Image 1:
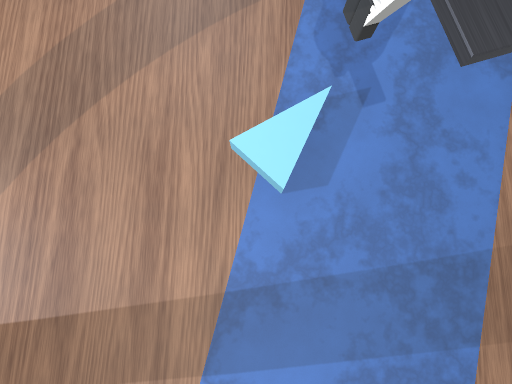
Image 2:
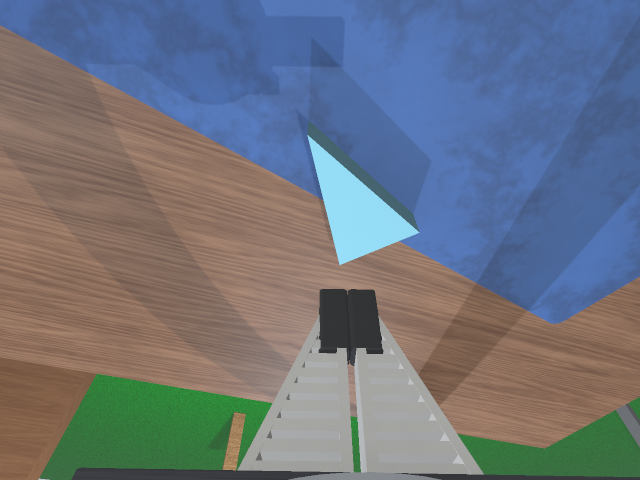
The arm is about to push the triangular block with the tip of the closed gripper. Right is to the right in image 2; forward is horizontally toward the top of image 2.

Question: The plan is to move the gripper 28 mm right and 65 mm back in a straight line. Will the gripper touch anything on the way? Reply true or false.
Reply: false
